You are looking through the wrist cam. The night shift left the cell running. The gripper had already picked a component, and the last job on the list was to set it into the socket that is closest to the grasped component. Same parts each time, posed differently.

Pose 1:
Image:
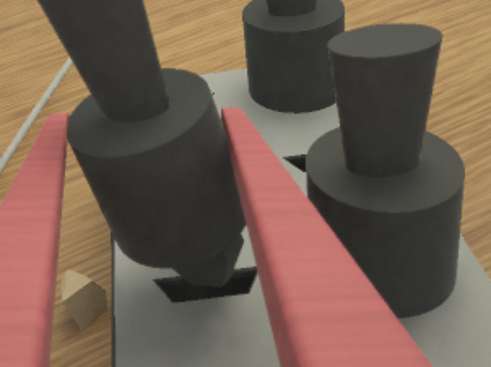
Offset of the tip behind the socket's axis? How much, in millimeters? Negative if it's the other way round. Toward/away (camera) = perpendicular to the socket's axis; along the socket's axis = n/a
0
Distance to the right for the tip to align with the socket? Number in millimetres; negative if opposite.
0
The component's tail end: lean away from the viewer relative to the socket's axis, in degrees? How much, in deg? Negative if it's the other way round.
1
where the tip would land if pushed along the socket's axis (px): x=208, y=284
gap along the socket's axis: 1 mm

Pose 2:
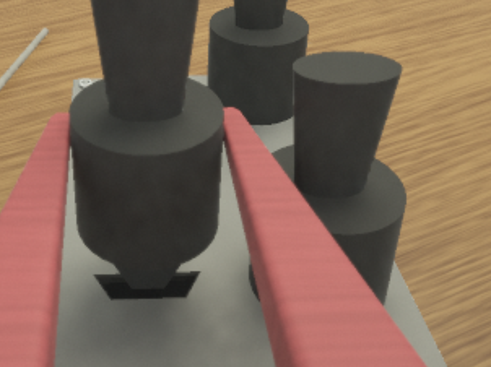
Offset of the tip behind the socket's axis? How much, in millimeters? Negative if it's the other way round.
0
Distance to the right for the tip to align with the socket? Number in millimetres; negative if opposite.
0
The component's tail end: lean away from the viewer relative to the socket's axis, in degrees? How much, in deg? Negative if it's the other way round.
0
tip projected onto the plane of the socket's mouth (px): x=147, y=285
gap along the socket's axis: 0 mm

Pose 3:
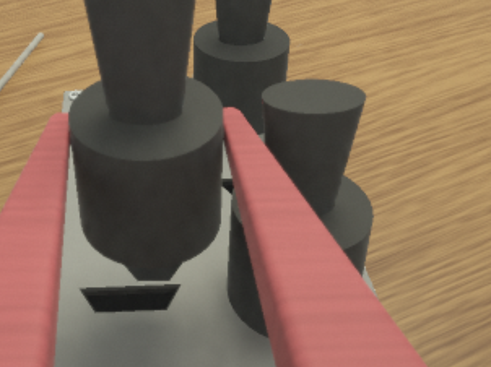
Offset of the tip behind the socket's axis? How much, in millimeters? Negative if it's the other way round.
-2
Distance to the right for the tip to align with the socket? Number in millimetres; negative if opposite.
-7
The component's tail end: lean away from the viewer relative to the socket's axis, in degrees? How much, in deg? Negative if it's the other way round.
-2
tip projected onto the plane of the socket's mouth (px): x=154, y=303
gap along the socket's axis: 11 mm
